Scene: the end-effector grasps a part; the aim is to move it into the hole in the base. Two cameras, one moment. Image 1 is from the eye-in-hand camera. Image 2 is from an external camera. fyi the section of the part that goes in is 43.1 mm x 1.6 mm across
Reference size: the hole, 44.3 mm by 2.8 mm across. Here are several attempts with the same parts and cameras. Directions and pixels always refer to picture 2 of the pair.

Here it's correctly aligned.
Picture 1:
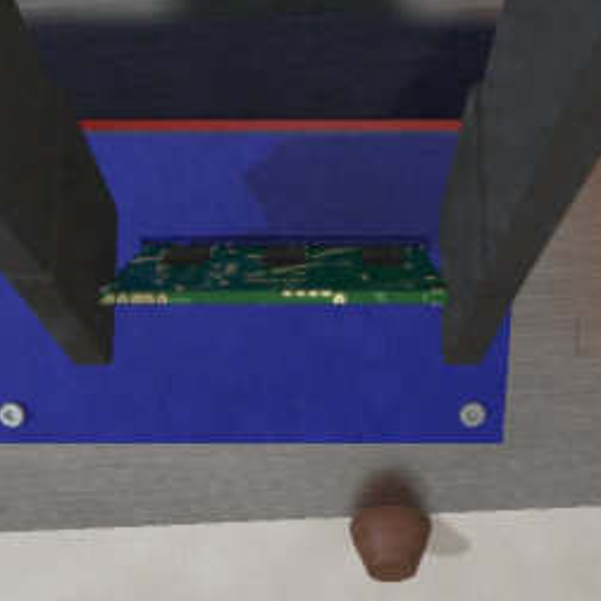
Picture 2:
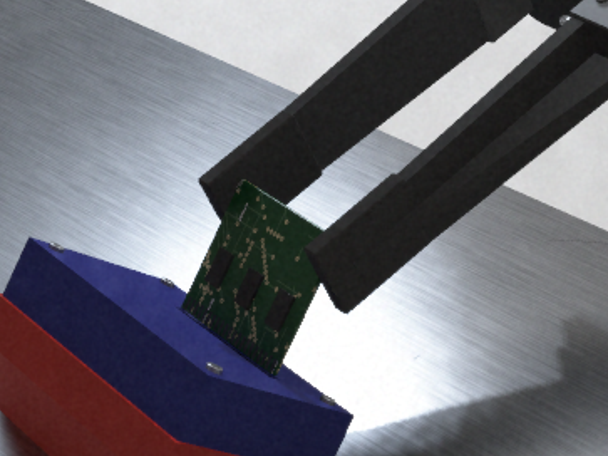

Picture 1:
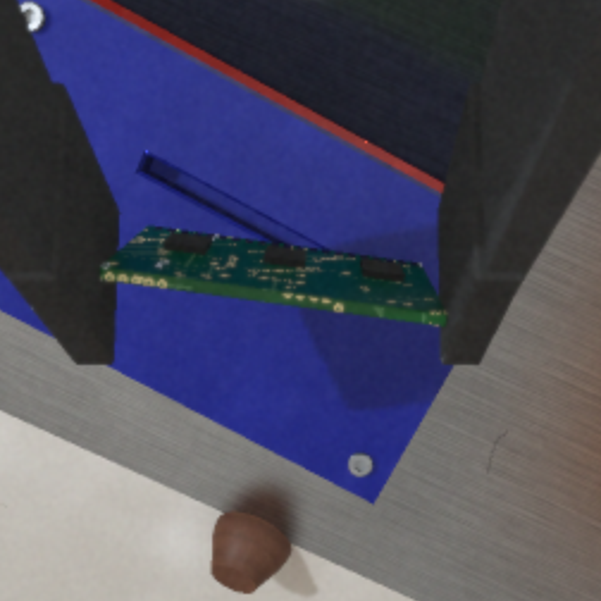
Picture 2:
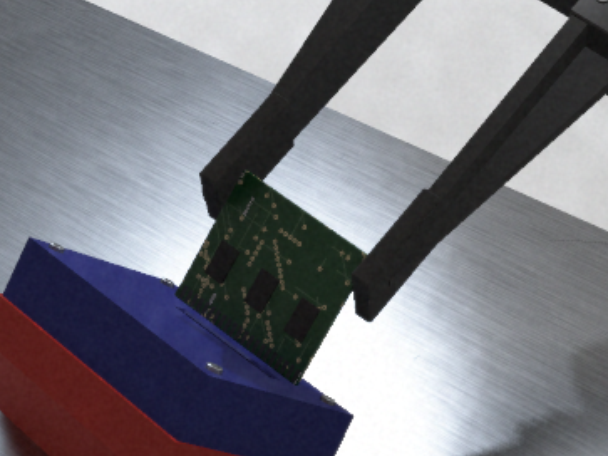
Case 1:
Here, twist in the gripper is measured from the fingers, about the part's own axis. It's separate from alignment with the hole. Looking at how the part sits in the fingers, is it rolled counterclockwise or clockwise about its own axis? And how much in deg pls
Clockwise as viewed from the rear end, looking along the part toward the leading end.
8° clockwise
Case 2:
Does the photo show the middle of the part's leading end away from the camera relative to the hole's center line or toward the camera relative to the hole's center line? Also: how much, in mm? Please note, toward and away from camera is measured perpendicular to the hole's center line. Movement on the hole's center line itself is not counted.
3 mm toward
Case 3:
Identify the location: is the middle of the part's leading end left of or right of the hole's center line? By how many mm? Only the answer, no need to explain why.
2 mm right
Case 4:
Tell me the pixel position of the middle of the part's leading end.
(235, 339)
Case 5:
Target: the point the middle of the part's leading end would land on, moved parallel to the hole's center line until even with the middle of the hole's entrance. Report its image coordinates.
(231, 347)

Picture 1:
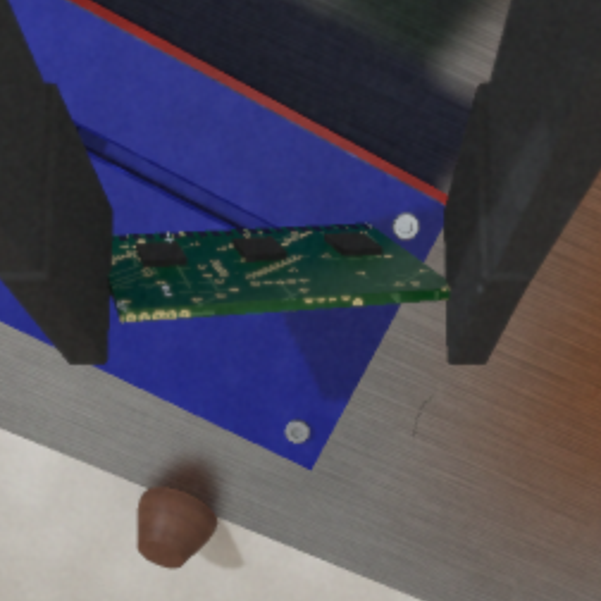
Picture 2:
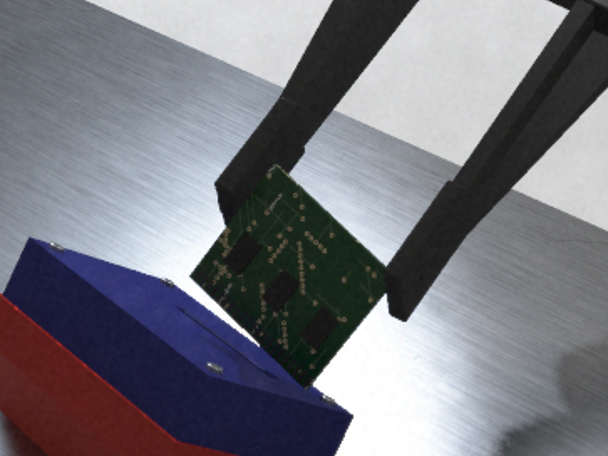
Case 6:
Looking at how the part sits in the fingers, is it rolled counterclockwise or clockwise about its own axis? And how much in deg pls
1° clockwise
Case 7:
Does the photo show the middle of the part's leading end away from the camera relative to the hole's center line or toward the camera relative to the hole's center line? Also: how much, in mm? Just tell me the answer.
6 mm toward
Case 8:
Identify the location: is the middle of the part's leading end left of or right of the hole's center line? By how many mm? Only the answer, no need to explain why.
4 mm right
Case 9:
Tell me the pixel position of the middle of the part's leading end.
(247, 332)
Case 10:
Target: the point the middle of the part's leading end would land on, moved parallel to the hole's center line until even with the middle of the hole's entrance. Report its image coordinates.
(238, 353)

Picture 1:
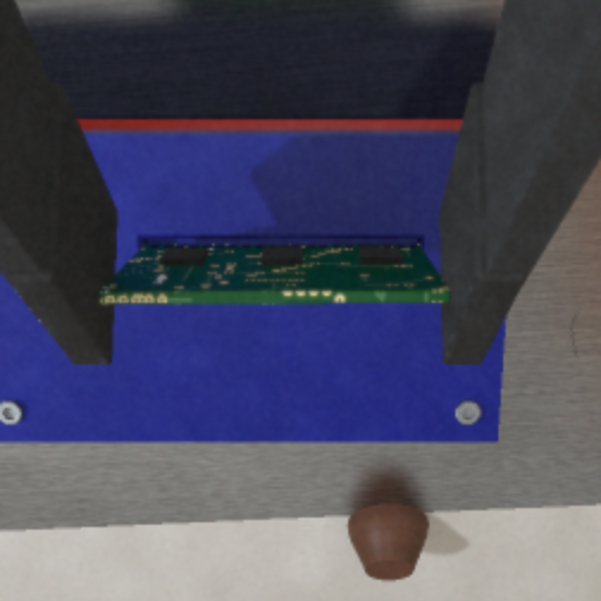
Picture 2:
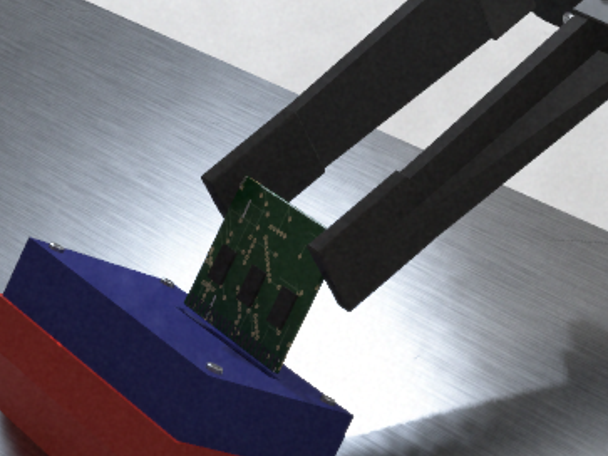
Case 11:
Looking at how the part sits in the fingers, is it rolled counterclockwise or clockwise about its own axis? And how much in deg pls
0°
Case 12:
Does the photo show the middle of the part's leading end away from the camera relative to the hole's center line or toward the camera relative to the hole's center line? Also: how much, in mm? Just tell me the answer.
0 mm
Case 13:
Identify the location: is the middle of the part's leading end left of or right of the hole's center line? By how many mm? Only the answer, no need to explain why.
0 mm
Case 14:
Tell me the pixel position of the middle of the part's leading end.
(229, 337)
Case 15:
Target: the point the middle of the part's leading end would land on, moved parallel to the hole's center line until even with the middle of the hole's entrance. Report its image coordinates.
(226, 342)

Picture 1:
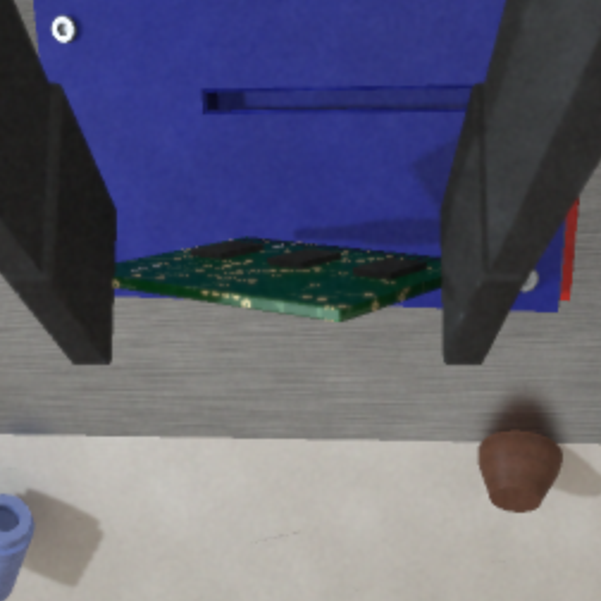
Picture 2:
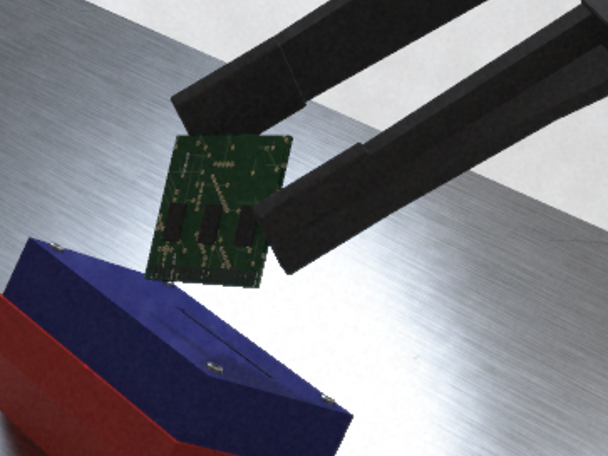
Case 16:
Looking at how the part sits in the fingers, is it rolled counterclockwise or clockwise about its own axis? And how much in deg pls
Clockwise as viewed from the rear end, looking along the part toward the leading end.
0°
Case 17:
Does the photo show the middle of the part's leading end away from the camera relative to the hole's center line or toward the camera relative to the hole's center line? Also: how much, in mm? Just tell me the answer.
19 mm toward
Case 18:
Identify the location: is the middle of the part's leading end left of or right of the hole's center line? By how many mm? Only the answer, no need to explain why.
12 mm left
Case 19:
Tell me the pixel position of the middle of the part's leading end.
(199, 283)
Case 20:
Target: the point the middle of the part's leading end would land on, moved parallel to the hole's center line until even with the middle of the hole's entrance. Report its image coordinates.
(176, 334)
